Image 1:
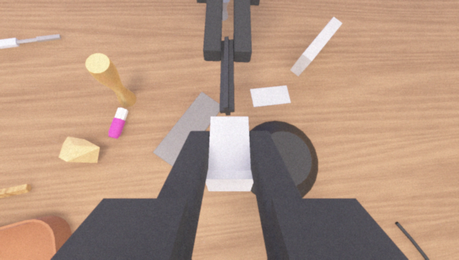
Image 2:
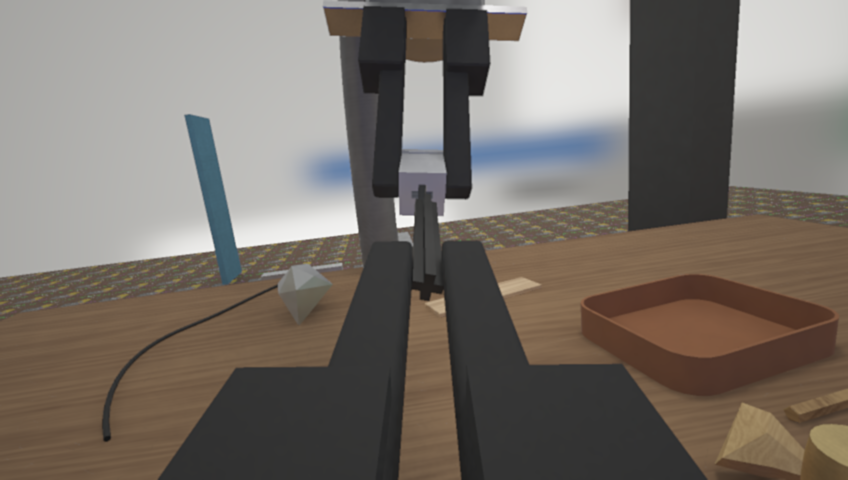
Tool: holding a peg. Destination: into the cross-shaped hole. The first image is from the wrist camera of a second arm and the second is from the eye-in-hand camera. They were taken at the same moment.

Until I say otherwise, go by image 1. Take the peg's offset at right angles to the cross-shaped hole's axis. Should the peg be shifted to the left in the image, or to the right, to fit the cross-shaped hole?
It should be shifted to the right.
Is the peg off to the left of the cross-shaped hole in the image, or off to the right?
It's off to the left.
